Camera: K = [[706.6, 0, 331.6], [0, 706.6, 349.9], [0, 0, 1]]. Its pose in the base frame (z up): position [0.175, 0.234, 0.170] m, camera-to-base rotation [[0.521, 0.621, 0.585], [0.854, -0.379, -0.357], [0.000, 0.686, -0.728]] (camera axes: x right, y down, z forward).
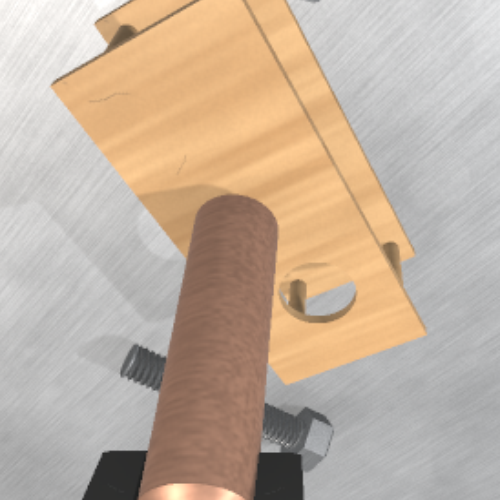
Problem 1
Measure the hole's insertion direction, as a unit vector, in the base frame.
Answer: [0.00, 0.00, -1.00]

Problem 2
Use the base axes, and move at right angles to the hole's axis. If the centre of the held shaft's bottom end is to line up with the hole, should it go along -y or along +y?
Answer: +y

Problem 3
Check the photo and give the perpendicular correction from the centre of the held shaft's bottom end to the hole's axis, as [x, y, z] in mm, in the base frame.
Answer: [27.3, 3.2, 0.0]

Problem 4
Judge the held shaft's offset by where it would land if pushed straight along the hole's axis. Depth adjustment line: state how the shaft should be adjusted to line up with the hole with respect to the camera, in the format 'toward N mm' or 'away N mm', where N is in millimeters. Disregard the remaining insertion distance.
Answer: away 19.3 mm

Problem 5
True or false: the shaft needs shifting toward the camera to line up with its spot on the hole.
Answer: False

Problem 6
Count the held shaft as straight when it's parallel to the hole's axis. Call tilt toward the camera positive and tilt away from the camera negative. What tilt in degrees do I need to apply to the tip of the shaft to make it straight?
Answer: -6°

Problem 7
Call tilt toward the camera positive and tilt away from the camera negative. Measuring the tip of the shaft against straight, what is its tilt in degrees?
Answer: +6°
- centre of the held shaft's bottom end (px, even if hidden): (237, 222)
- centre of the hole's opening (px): (317, 294)
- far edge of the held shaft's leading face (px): (236, 246)
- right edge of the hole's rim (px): (356, 297)
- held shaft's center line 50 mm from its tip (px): (210, 410)
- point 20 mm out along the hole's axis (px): (316, 351)
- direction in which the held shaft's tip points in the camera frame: [0.00, -0.76, 0.65]
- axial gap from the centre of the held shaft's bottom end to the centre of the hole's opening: 2.3 mm
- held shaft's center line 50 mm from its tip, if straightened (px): (208, 390)
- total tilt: 6°
